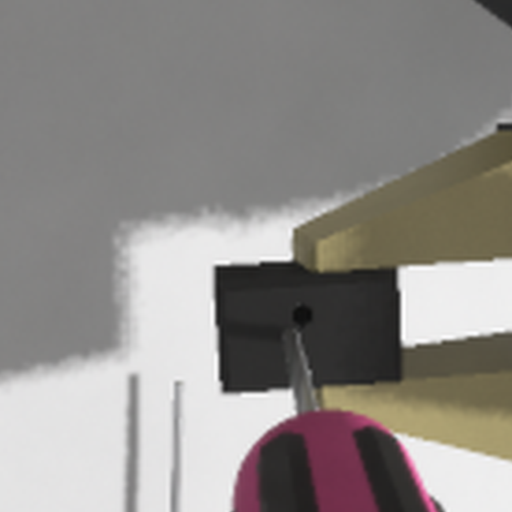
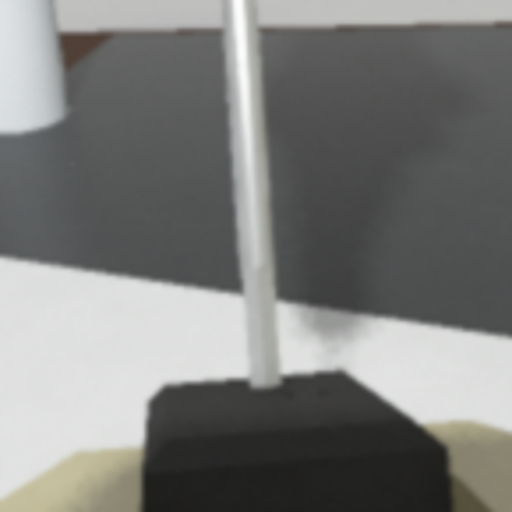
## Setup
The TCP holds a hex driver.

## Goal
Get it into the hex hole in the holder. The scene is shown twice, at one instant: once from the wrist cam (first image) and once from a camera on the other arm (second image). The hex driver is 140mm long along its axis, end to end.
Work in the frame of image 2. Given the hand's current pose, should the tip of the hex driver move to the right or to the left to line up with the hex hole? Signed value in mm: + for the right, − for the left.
3
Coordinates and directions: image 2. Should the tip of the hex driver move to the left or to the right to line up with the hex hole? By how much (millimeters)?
3 mm right
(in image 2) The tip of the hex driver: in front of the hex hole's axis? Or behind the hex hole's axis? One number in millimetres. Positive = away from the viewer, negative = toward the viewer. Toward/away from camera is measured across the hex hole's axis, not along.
2
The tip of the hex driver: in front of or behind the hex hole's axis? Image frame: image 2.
Behind
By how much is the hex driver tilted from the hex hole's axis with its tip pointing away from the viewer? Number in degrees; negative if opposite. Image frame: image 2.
0
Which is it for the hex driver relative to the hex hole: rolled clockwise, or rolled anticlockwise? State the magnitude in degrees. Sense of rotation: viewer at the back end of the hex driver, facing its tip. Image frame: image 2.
Unclear from this view: probably between 9° clockwise and 37° anticlockwise. I'd look again from closer, or from another side.
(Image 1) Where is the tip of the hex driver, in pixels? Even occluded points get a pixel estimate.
(290, 335)
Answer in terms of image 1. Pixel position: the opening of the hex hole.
(301, 316)
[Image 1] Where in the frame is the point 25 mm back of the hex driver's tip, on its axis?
(299, 375)
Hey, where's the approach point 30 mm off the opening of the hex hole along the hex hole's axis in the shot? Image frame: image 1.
(314, 361)
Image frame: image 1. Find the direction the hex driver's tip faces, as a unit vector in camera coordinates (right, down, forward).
[-0.08, -0.19, 0.98]
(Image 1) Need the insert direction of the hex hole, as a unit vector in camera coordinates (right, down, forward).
[-0.08, -0.19, 0.98]
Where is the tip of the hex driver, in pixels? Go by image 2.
(266, 386)
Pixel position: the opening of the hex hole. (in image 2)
(307, 392)
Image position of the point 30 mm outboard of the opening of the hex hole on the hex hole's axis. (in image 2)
(280, 34)
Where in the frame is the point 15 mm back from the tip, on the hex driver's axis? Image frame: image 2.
(253, 208)
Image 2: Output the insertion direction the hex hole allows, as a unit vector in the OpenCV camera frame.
[0.07, 0.99, -0.10]
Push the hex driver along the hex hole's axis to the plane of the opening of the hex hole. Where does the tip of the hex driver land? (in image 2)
(266, 392)
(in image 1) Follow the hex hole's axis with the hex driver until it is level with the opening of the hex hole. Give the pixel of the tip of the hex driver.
(290, 335)
